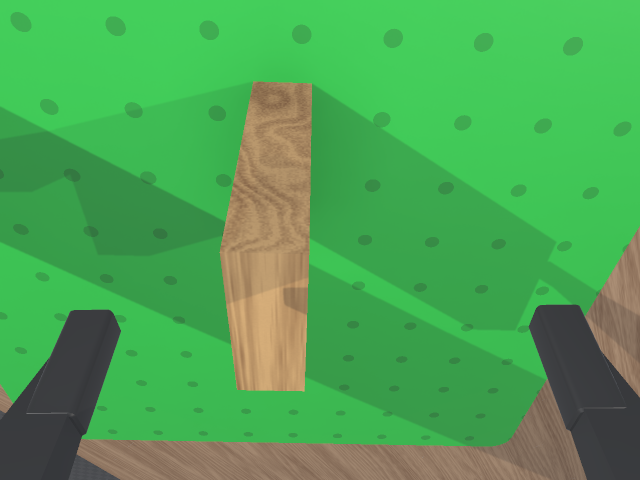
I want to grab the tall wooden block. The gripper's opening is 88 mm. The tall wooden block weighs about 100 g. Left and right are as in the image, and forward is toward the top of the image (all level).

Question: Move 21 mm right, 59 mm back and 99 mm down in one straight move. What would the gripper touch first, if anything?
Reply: The tall wooden block

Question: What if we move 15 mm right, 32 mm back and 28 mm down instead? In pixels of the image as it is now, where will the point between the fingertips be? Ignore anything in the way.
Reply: (373, 311)
